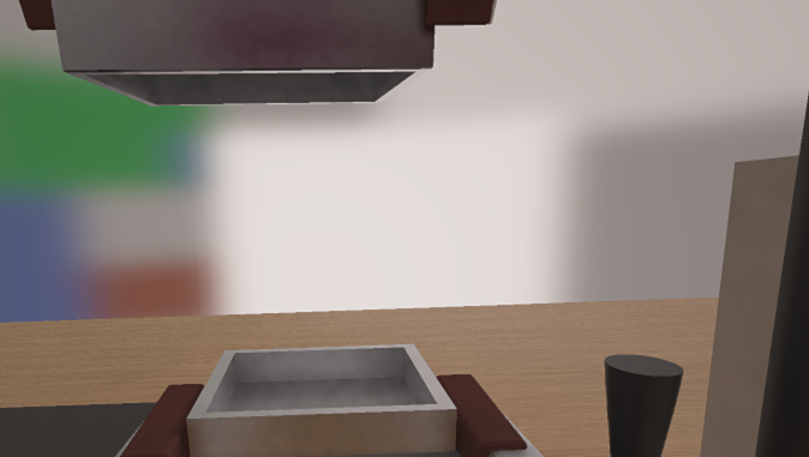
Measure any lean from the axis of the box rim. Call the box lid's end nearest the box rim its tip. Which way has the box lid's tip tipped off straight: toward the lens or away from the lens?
Away from the lens, by 3.9°.
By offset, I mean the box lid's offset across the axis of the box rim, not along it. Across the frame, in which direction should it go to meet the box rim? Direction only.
right
